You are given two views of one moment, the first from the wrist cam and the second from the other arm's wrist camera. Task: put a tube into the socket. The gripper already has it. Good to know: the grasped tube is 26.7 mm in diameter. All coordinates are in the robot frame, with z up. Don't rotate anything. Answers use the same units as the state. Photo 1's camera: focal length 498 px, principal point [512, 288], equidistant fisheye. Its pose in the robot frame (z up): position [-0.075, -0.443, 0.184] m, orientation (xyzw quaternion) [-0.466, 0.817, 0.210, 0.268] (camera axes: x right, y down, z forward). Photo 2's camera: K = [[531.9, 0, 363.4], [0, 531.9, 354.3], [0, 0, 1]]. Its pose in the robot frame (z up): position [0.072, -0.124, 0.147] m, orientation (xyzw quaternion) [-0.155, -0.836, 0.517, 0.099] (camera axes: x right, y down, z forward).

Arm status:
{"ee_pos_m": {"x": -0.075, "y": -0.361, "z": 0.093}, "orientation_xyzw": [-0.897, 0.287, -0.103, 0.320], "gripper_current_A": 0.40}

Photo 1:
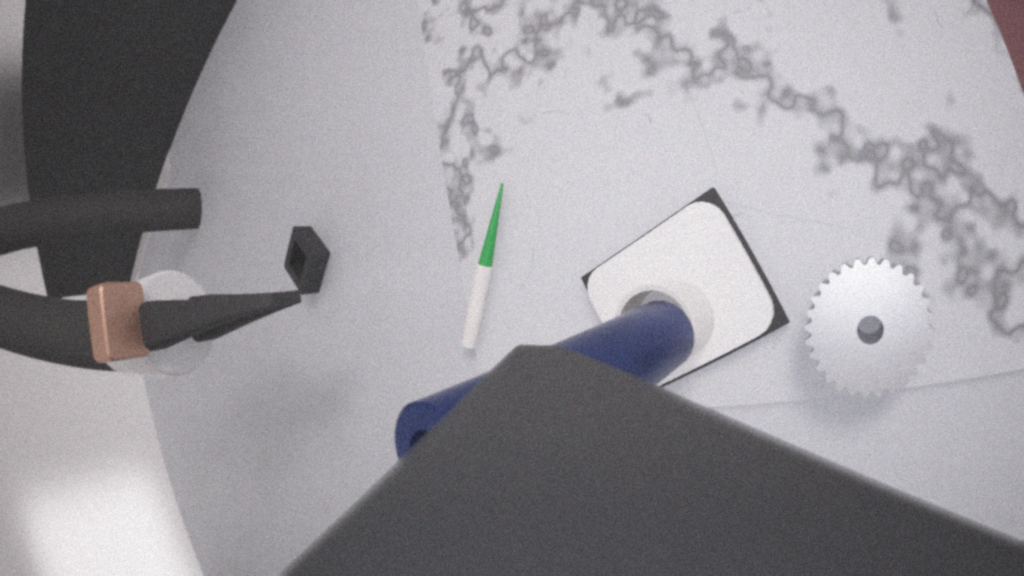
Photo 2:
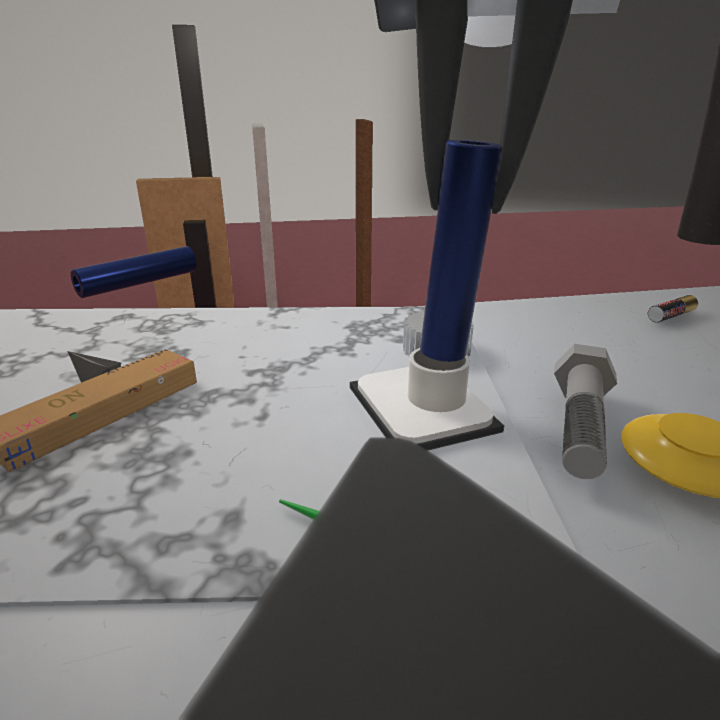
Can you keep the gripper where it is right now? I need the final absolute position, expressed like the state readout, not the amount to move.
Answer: {"x": -0.075, "y": -0.361, "z": 0.093}
